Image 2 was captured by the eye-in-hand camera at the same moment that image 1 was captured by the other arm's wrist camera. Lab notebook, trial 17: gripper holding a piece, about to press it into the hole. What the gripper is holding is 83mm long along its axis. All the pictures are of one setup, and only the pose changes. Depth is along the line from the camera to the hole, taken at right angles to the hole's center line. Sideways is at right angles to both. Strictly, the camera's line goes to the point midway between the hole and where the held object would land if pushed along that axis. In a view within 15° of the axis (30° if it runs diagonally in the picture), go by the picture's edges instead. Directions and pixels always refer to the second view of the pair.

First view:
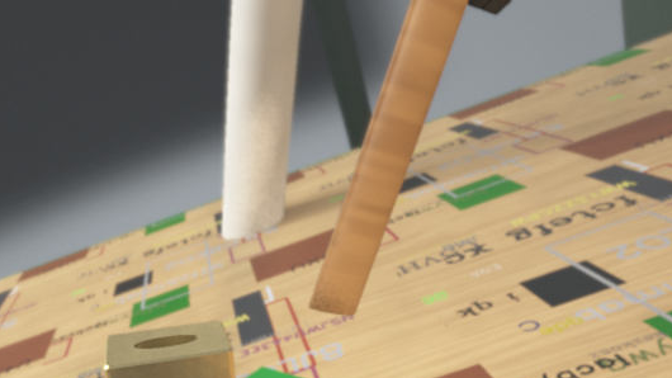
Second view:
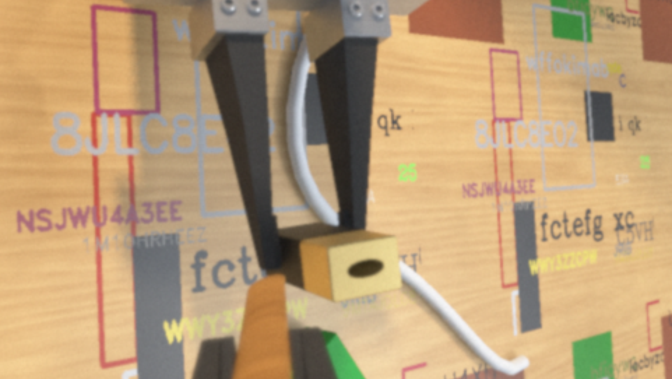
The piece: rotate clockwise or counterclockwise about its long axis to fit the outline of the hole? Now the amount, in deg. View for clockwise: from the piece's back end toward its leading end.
clockwise, 17 degrees
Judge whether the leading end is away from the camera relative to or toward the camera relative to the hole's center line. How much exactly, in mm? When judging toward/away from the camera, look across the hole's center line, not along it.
toward, 26 mm
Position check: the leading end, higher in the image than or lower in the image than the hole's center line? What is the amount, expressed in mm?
lower, 12 mm
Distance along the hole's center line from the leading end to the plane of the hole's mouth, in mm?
2 mm

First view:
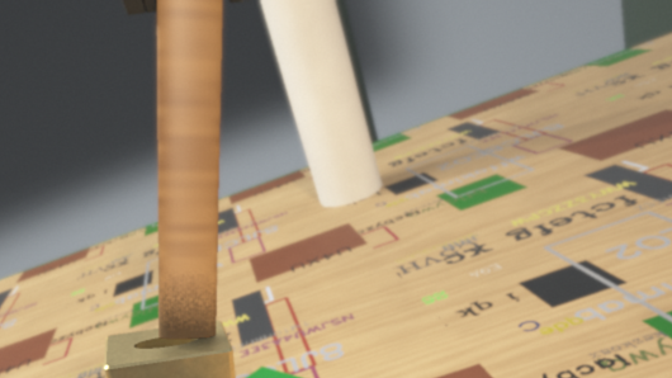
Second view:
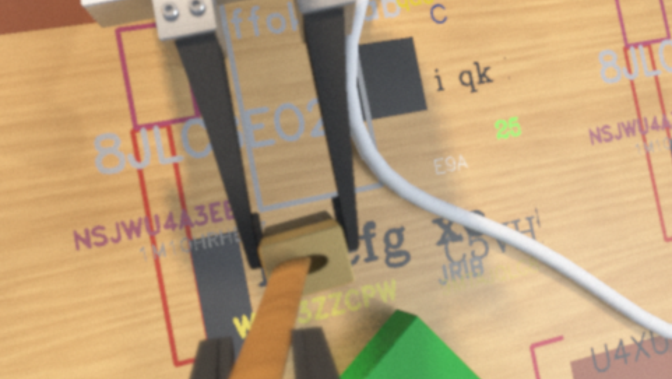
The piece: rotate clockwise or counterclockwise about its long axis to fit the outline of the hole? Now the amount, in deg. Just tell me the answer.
clockwise, 5 degrees
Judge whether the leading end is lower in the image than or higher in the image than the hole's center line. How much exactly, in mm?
0 mm
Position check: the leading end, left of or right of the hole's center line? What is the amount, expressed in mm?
left, 4 mm
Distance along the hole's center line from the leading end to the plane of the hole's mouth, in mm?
1 mm

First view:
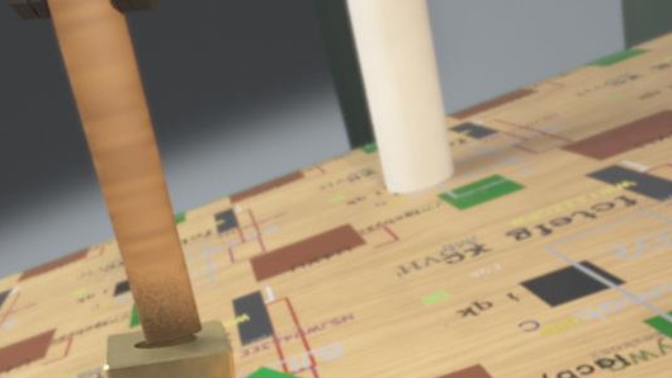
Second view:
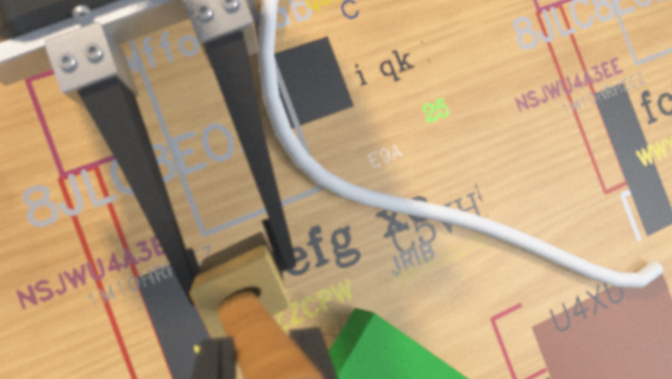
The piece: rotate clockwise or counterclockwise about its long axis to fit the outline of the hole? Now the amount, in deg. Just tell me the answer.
counterclockwise, 1 degree
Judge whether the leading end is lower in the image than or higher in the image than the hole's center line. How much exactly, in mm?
lower, 1 mm
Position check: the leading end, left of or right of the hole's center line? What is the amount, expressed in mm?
left, 1 mm
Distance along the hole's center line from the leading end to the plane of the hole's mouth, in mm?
1 mm

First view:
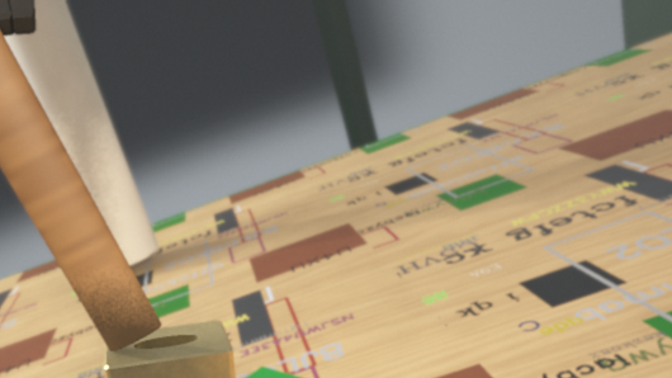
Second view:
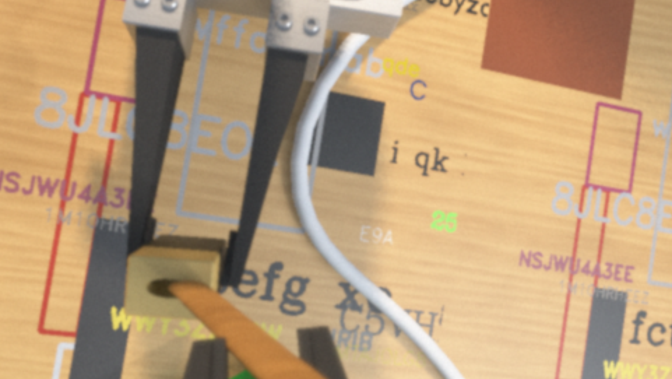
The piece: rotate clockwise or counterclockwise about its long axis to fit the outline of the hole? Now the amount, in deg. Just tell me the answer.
clockwise, 1 degree
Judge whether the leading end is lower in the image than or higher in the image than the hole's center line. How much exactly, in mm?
higher, 1 mm
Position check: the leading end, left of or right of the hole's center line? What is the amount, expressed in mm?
right, 5 mm
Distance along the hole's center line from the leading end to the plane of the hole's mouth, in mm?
2 mm
